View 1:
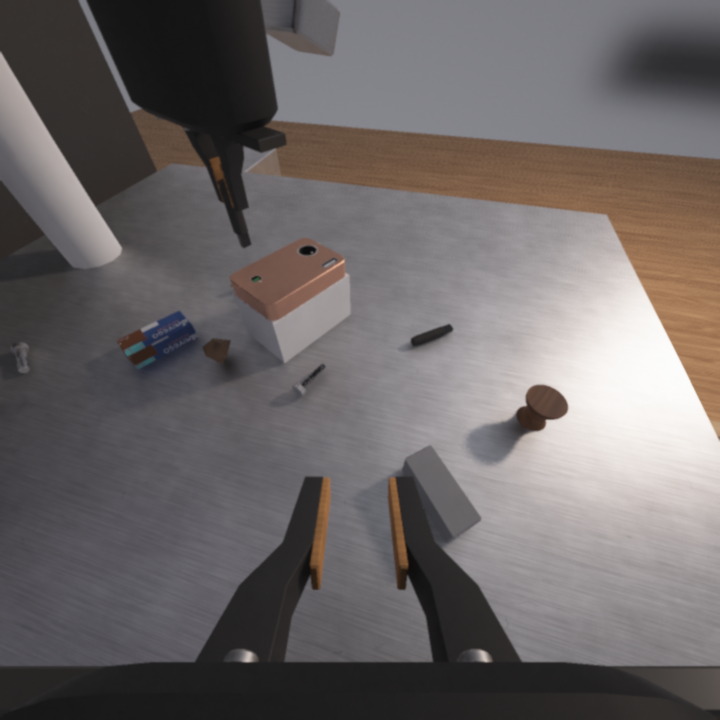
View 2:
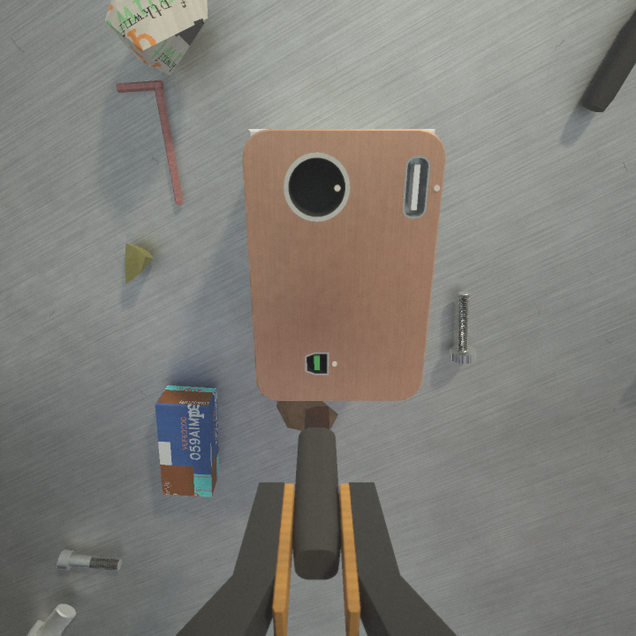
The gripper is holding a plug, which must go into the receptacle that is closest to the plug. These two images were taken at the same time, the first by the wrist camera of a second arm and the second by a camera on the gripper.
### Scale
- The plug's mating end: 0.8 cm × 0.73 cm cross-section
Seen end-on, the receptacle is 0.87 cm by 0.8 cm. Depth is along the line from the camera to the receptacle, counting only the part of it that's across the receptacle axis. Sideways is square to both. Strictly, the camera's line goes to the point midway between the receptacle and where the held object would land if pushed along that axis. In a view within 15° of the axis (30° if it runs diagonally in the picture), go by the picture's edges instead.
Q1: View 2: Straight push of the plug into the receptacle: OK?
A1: Yes. It's lined up and straight, so push it straight in.
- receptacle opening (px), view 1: (255, 278)
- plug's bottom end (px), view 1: (245, 245)
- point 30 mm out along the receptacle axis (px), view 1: (246, 250)
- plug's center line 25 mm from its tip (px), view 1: (236, 216)
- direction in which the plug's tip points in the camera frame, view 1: [0.00, 0.63, 0.78]
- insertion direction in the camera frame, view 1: [0.00, 0.63, 0.78]
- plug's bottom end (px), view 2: (317, 416)
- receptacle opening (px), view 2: (317, 363)
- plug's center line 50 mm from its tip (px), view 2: (316, 558)
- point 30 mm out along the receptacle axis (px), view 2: (316, 407)
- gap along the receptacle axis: 34.8 mm
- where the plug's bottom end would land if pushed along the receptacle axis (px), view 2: (317, 363)
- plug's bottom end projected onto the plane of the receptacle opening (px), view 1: (255, 278)
